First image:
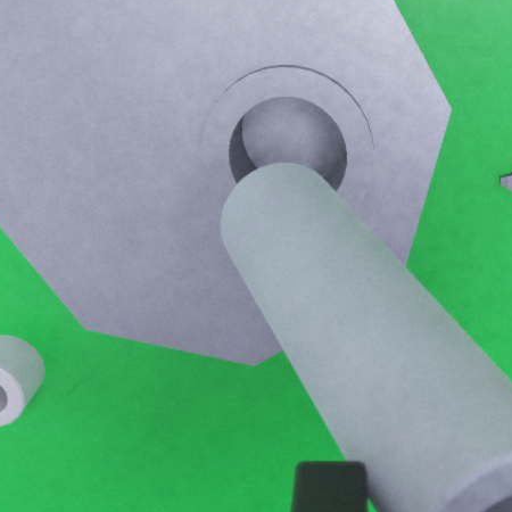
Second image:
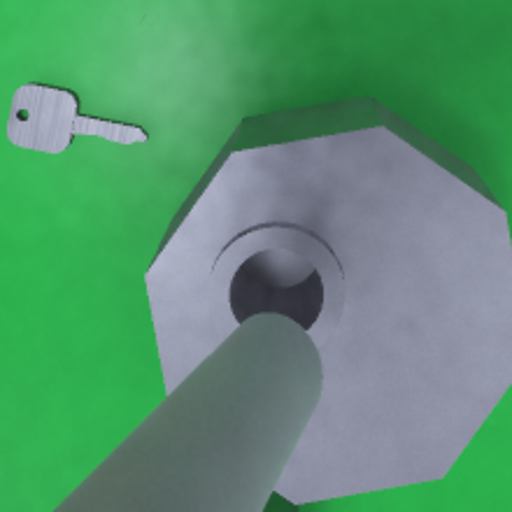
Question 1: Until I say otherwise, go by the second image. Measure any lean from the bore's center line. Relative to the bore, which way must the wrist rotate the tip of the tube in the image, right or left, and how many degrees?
Left, 18.0 degrees
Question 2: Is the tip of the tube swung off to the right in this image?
Yes.
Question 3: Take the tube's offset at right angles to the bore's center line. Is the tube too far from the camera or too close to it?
Too close to the camera, by 3.8 mm.
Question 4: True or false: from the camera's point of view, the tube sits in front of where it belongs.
True
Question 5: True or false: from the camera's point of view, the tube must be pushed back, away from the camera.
True
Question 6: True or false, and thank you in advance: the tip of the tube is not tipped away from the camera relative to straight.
False
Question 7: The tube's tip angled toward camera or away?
away
